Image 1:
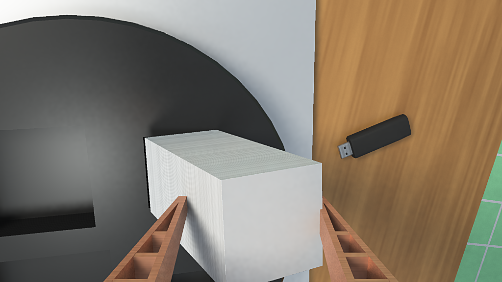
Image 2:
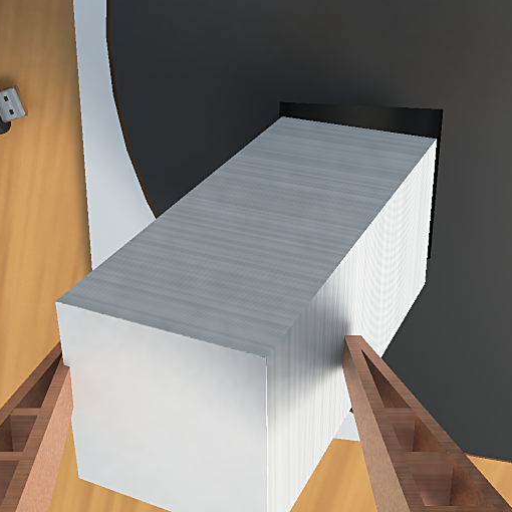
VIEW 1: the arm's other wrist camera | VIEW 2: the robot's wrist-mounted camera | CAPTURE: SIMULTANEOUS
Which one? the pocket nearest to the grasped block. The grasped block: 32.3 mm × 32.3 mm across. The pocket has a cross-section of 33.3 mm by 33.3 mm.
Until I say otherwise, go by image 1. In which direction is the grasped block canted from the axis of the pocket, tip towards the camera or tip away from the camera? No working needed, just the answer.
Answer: away

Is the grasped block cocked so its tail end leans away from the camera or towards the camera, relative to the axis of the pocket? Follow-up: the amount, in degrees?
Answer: towards, 2.1°

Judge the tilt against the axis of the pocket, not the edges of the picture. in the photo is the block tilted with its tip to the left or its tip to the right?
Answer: left

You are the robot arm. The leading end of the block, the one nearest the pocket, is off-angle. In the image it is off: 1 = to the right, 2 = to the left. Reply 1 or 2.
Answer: 2

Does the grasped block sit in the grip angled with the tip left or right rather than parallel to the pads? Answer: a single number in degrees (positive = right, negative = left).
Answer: -27.4

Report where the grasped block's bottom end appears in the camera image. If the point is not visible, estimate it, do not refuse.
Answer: (184, 169)

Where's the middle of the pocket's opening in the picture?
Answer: (183, 170)

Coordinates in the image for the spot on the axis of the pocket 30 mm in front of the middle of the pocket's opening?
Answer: (189, 194)

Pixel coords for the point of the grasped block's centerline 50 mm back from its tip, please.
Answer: (232, 199)

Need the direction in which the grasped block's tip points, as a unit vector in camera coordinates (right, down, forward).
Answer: [-0.46, -0.15, 0.88]

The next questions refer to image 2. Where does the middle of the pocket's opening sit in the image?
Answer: (356, 181)

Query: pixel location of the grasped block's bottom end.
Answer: (353, 200)

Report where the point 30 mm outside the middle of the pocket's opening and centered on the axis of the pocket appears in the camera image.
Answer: (343, 237)

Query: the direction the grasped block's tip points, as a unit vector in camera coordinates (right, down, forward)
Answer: [0.46, -0.42, 0.78]

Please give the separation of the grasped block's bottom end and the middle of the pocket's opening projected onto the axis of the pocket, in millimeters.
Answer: 6 mm

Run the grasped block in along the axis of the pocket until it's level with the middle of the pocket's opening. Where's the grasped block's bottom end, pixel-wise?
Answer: (355, 190)

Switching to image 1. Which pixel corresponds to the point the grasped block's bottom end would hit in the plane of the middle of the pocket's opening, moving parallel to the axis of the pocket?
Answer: (183, 165)

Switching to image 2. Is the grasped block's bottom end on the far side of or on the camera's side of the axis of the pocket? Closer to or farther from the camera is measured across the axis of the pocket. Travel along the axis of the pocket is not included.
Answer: far side
